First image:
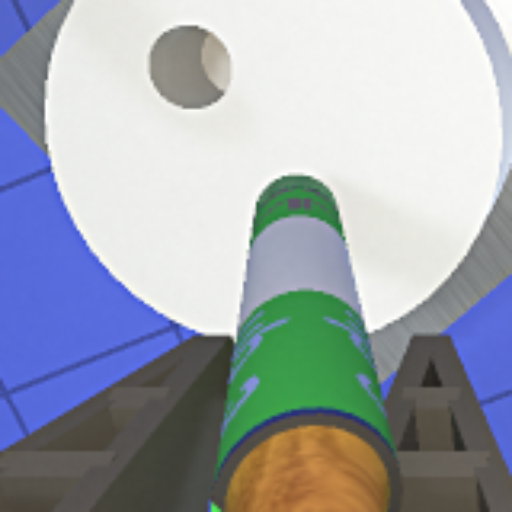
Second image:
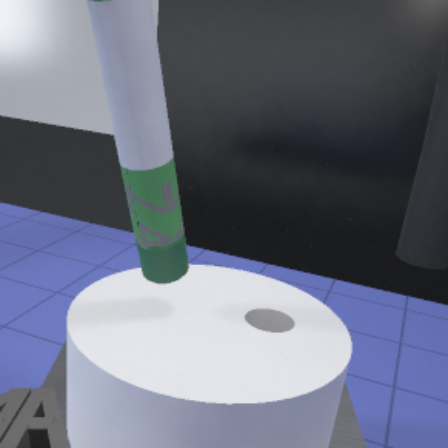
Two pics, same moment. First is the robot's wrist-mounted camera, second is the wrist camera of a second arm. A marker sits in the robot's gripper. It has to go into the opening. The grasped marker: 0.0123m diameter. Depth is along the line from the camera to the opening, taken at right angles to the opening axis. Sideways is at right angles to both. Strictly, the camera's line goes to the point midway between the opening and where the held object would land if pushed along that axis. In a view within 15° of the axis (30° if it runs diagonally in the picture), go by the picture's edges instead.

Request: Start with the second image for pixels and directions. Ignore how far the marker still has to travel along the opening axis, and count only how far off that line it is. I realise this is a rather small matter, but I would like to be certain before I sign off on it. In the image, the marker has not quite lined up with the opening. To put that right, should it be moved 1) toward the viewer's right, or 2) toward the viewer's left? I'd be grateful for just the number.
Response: 1
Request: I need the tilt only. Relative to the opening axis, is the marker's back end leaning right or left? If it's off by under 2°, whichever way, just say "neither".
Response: left
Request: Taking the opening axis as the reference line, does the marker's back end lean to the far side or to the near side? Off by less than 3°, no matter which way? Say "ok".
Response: near side
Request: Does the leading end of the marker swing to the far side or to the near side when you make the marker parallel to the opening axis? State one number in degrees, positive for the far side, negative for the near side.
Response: -14
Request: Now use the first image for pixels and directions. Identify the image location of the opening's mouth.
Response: (190, 67)
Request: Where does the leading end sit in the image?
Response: (296, 212)
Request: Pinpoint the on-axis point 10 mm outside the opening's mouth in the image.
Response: (164, 72)
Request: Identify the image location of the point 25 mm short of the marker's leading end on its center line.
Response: (298, 250)
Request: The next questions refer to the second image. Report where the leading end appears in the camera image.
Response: (166, 272)
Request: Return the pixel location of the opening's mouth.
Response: (269, 320)
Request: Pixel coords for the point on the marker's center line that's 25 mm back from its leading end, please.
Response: (151, 185)
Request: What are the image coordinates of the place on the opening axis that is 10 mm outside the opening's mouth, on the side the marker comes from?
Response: (275, 286)
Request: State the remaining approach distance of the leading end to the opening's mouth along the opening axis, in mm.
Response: 11 mm
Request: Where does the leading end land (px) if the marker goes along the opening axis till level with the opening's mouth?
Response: (163, 309)
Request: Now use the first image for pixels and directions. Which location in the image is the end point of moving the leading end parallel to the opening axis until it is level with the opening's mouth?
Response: (316, 198)
